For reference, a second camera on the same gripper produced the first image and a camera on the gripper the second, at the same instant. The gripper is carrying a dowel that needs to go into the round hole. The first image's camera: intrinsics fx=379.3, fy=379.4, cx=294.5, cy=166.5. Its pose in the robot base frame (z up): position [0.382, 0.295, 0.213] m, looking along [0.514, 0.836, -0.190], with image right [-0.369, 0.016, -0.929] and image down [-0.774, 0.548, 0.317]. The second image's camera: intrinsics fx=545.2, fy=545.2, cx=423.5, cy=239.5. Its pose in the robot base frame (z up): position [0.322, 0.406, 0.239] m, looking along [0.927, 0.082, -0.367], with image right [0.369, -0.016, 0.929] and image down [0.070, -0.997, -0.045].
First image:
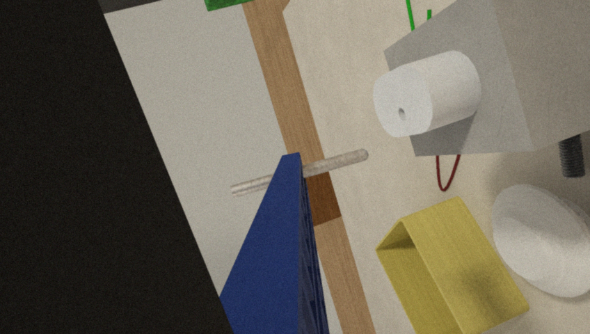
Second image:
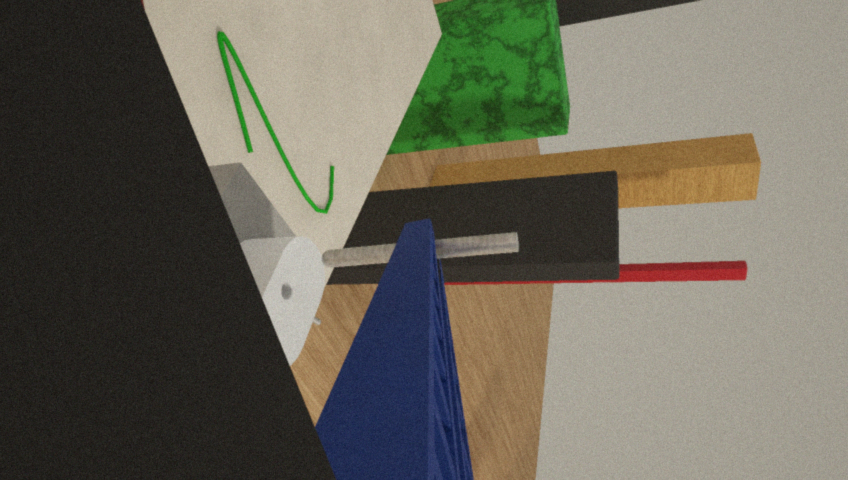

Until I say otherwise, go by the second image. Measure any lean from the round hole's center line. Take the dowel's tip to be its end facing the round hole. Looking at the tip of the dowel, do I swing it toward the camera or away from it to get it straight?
Away
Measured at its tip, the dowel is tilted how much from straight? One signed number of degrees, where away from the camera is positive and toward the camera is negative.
-5.5°
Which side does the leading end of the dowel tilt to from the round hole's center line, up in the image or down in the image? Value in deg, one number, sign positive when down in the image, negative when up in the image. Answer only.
2.8
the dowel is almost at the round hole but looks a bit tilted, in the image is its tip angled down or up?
its tip is angled down.
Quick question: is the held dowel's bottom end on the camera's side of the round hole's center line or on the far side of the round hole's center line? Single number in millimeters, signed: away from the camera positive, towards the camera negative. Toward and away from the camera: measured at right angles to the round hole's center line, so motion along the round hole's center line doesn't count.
-5.9
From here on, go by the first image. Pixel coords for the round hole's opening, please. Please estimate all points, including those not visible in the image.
[401, 114]
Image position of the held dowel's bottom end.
[368, 153]
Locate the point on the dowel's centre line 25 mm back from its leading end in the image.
[305, 171]
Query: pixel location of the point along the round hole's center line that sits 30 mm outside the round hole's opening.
[328, 138]
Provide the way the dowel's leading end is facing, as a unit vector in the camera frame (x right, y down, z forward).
[0.96, -0.27, 0.10]
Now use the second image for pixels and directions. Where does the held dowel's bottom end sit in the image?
[322, 259]
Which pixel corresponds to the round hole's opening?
[287, 290]
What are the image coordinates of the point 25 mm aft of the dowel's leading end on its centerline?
[409, 251]
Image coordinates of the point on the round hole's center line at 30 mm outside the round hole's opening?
[379, 289]
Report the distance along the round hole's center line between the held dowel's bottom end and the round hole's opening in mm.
15.9 mm
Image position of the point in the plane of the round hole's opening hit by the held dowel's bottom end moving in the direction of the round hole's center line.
[274, 261]
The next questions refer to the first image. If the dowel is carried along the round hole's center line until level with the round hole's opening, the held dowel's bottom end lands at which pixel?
[404, 140]
